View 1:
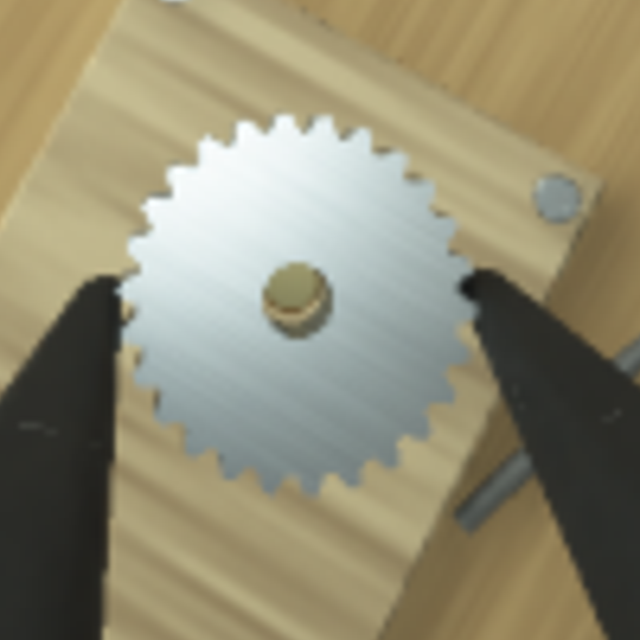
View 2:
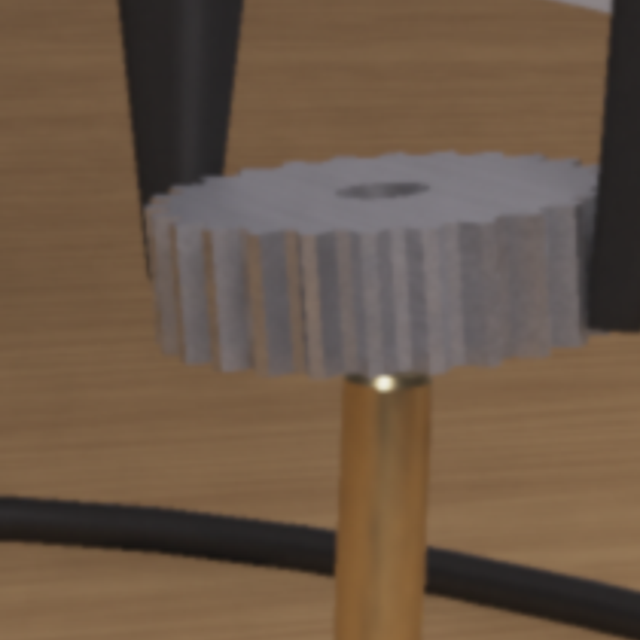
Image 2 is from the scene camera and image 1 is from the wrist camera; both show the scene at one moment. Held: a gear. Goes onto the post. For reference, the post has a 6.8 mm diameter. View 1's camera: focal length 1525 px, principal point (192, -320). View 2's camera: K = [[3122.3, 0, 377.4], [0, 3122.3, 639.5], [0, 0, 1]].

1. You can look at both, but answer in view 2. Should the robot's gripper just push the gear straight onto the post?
Not yet. Tilt the gear's rear end 5.6° right, pivoting on its leading end. Then guide it straight on.
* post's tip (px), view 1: (290, 280)
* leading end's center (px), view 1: (290, 287)
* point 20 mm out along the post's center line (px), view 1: (290, 320)
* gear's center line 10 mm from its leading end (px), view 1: (297, 300)
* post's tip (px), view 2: (388, 370)
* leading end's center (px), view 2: (390, 325)
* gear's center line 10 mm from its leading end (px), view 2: (382, 191)
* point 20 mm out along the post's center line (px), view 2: (399, 100)
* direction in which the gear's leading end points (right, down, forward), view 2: [0.06, 0.95, 0.30]
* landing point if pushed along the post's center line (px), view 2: (388, 370)
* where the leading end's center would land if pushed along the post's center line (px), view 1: (290, 280)
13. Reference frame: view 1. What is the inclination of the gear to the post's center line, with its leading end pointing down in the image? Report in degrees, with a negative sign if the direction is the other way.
3.4
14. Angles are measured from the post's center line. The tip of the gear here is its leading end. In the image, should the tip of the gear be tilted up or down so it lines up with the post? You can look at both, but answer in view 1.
up
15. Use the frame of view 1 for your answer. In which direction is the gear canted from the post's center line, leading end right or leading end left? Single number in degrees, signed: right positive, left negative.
-4.4
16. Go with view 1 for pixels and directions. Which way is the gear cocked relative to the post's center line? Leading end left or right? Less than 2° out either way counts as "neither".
left
